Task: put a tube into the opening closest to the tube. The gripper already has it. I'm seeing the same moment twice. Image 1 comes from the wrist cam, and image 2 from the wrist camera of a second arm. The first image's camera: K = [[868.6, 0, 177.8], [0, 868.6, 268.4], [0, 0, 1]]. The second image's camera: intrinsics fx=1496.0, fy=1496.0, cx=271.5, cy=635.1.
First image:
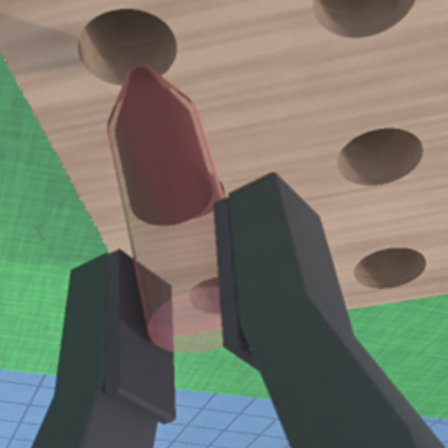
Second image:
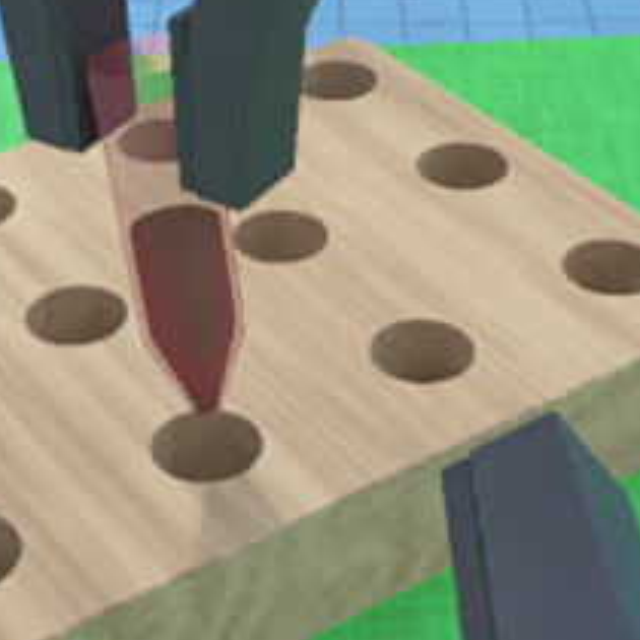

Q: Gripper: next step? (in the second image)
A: Swing the tube's tail end 5 degrees right and 8 degrees toward the camera, pivoting on its leading end. Shift the tube 2.1 mm toward the camera. Then push it straight in.
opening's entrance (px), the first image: [127, 49]
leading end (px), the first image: [139, 71]
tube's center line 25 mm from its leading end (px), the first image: [166, 179]
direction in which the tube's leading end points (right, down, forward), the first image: [-0.19, -0.77, 0.61]
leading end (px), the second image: [208, 412]
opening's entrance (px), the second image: [206, 445]
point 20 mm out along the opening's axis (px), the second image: [198, 330]
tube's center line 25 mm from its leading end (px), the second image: [179, 251]
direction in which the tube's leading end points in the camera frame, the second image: [0.13, 0.76, 0.63]
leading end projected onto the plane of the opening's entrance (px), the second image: [209, 435]
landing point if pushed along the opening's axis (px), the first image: [139, 53]
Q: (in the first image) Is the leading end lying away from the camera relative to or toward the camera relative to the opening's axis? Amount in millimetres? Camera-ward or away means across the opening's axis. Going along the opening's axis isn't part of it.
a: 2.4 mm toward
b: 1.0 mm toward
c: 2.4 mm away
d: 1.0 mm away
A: d
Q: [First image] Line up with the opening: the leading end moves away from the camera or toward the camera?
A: toward
